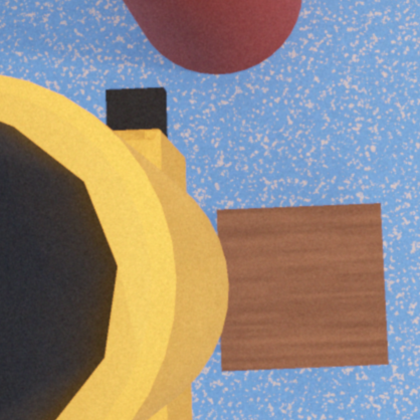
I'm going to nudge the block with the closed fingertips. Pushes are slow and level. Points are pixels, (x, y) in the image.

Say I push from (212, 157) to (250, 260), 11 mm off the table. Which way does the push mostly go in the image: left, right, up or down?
down

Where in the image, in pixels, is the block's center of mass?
(303, 287)

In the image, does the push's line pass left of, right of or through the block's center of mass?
Left of it

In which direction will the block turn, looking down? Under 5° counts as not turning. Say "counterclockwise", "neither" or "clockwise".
counterclockwise
